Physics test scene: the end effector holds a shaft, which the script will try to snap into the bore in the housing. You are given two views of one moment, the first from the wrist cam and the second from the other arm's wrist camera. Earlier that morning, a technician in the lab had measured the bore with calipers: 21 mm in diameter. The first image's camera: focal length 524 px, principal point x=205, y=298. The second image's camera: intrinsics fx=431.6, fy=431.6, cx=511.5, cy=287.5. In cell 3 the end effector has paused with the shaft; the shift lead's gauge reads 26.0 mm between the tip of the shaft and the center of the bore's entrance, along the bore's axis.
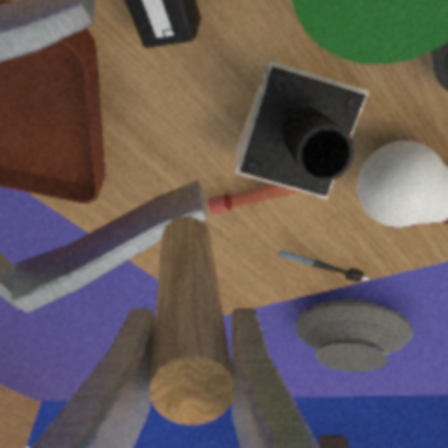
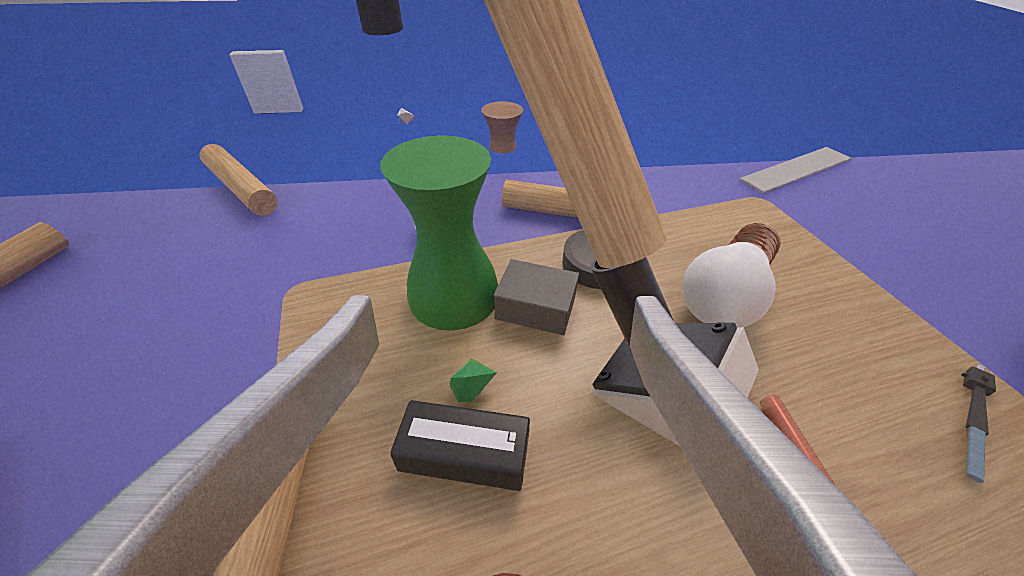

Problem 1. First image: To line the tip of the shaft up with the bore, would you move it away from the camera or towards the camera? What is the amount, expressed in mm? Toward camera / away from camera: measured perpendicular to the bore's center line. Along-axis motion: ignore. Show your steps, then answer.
The first image: tip at x=186, y=240, bore at x=325, y=154
The second image: tip at x=631, y=250, bore at x=615, y=256
Let g be the gap along the axis, d the offset away from the first image's camera, and s the offset to the right in the first image
s ≈ -65.4 mm
In the first image it looks -13.1 mm out along the axis: 0.28 g + 0.84 d + 0.46 s = -13.1
In the second image it looks -0.2 mm out along the axis: 0.93 g - 0.04 d + 0.37 s = -0.2
Solving: g = 26.3 mm, d = 11.5 mm
=> Towards, 11.5 mm

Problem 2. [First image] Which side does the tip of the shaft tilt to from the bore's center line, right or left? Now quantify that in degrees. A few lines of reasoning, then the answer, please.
Tip at x=186, y=240
50 mm back along its center line: x=188, y=294
If it were straight, that would be at x=179, y=294
The difference has a component of 8.7 px right
At about 2.98 px/mm, that's 8.7 / 2.98 = 2.9 mm
Its tail end leans asin(2.9 / 50) = 3° that way, so its tip points left
=> Left, 3°

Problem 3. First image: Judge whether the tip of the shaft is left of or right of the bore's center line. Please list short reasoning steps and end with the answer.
Tip at x=186, y=240, bore at x=325, y=154
Gap along the axis ≈ 26.0 mm
Pushed straight in, it lands at x=189, y=220
Its miss has a component of 148.5 px left
Scale that way ≈ 2.27 px/mm
Offset = 148.5 / 2.27 = 65.4 mm
=> Left

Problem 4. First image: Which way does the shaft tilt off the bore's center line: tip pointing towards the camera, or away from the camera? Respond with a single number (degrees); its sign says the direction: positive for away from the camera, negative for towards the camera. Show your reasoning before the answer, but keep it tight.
If it were straight, the shaft would be seen about 21° from end-on
It's seen about 21° from end-on
Its tail end leans 21 - 21 = 0°
=> 0
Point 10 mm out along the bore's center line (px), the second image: x=607, y=237
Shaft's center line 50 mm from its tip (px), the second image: x=562, y=81
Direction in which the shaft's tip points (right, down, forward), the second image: [0.44, 0.86, 0.28]
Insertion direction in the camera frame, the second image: [0.46, 0.82, 0.33]
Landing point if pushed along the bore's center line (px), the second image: x=662, y=321

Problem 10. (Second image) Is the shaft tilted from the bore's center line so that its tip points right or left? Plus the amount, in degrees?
Left, 1°

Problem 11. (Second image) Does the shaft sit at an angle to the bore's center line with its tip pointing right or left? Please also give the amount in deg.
Left, 1°
